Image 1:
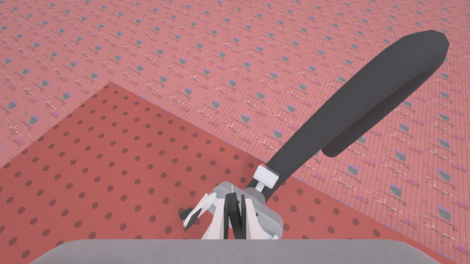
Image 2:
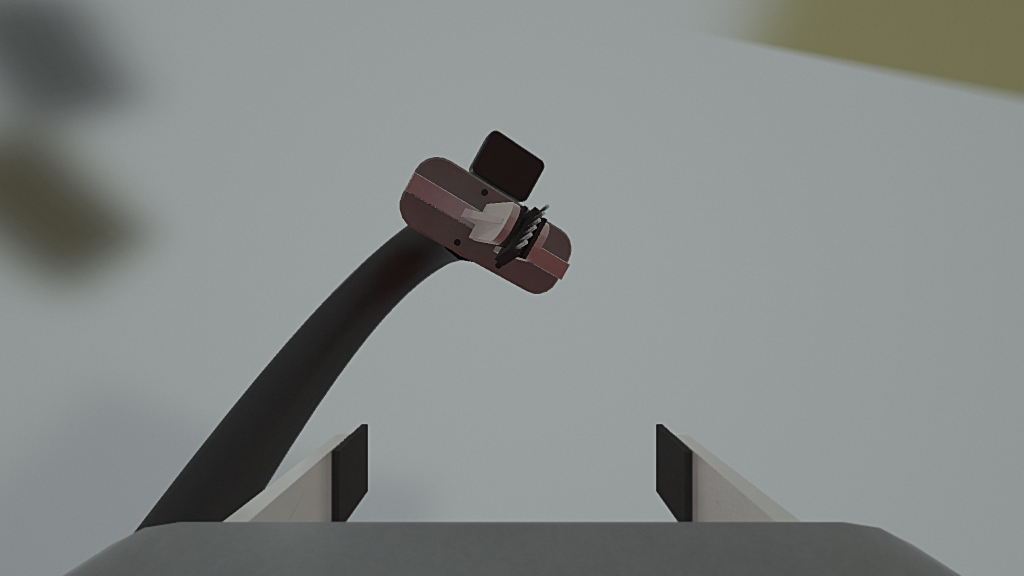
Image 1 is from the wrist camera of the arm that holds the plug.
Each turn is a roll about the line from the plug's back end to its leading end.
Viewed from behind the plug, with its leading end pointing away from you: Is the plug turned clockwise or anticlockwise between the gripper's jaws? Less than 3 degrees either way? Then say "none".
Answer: Anticlockwise
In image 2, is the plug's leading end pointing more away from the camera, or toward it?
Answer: Toward
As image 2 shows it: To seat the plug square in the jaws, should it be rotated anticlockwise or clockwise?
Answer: Anticlockwise
